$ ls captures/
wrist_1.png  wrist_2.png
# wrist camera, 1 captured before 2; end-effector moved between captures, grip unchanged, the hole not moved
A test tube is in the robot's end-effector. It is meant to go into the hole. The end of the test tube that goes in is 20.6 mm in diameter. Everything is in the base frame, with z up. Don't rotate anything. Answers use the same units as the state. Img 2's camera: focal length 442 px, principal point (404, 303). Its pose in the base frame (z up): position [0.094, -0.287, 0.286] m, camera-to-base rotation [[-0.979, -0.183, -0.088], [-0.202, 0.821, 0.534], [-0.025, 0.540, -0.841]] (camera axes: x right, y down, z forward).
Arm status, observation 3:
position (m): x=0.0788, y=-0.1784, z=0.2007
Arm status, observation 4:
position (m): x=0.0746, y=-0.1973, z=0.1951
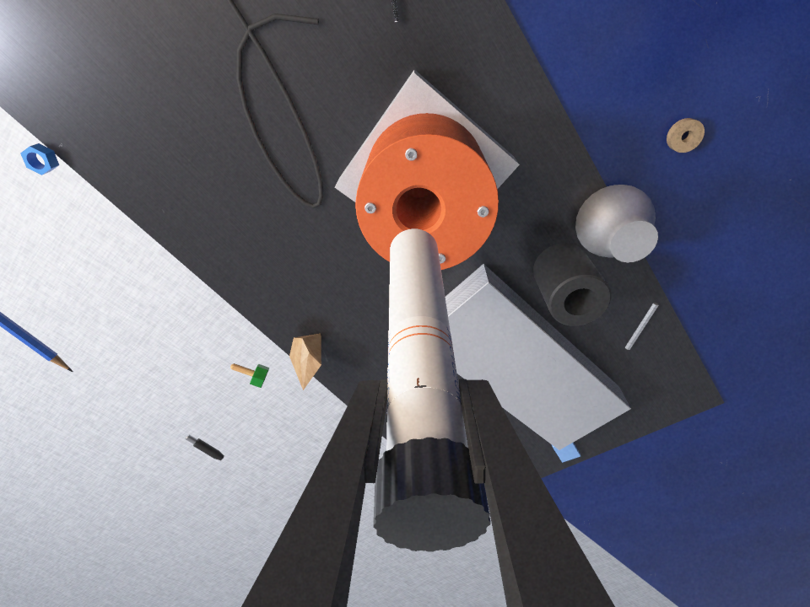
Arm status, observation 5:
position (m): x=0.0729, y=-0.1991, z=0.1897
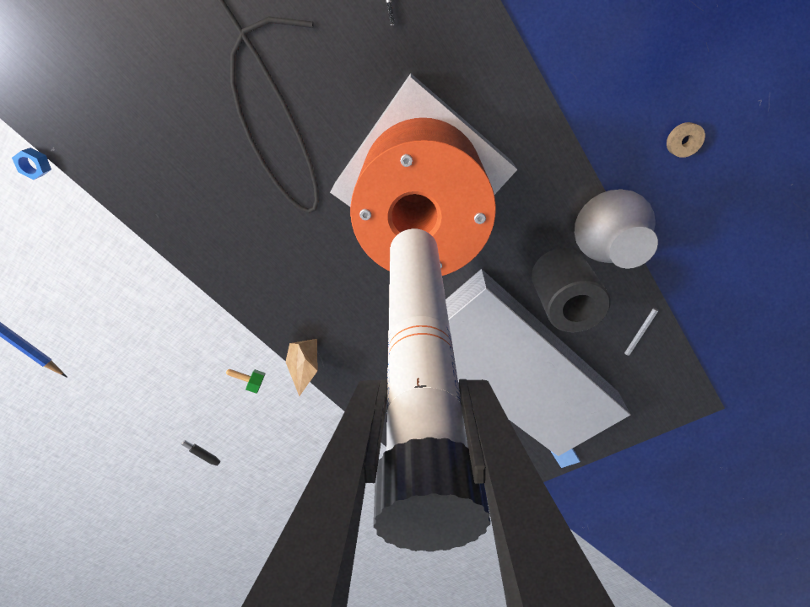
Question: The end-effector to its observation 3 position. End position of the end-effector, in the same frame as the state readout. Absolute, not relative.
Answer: x=0.0788, y=-0.1784, z=0.2007
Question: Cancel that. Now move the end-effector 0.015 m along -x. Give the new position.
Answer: x=0.0579, y=-0.1991, z=0.1897
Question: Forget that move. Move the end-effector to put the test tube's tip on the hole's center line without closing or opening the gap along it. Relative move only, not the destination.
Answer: x=0.0000, y=-0.0003, z=0.0000
